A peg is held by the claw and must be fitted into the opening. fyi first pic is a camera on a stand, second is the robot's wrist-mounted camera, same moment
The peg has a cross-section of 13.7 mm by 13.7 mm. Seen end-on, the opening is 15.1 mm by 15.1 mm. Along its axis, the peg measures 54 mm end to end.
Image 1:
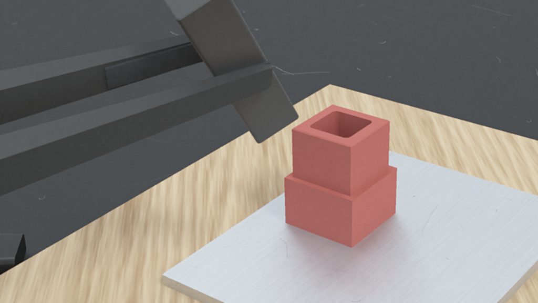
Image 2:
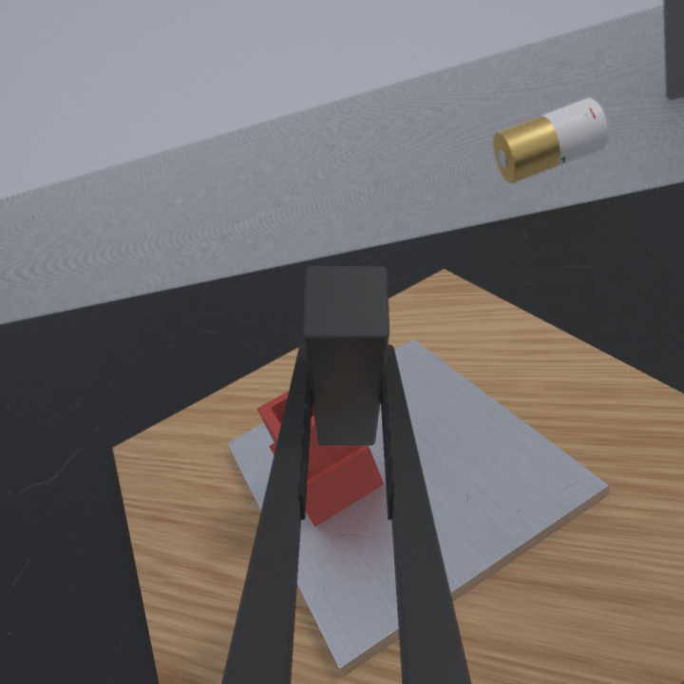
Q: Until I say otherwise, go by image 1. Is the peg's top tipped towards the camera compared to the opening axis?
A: yes
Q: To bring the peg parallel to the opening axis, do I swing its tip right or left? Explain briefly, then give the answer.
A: Tip at x=268, y=116
30 mm back along its center line: x=228, y=50
If it were straight, that would be at x=265, y=13
The difference has a component of 35.0 px left
At about 3.85 px/mm, that's 35.0 / 3.85 = 9.1 mm
Its top leans asin(9.1 / 30) = 18° that way, so its tip points right
=> left
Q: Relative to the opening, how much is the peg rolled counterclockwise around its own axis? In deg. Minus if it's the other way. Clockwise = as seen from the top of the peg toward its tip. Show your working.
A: Across its tip, its midline runs from x=248, y=129 to x=289, y=102
Matched to the opening, that would run from x=256, y=135 to x=281, y=96
So it's rolled about 31° clockwise
=> -31
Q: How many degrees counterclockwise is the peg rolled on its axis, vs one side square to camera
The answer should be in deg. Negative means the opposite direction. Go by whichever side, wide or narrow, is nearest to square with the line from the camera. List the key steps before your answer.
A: Across its tip, its midline runs from x=248, y=129 to x=289, y=102
Square to the camera, that would run from x=247, y=129 to x=289, y=103
So it's rolled about 2° counterclockwise
=> 2
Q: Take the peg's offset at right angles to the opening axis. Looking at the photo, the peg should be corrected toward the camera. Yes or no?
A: No
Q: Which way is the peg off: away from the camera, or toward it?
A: toward
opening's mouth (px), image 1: x=341, y=124
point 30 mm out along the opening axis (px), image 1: x=341, y=35
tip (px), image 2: x=346, y=418
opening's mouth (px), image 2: x=298, y=407
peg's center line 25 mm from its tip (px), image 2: x=346, y=374
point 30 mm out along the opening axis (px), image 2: x=262, y=330
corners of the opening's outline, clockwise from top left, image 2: x=269, y=407, x=310, y=384, x=329, y=406, x=285, y=431
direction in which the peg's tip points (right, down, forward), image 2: [0.00, 0.47, 0.88]
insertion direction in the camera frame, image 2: [0.30, 0.80, 0.52]
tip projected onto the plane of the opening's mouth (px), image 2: x=370, y=475
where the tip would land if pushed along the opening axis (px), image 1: x=271, y=179
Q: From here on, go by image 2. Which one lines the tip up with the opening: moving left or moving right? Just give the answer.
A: left
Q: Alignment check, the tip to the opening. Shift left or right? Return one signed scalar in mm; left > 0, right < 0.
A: 10.6
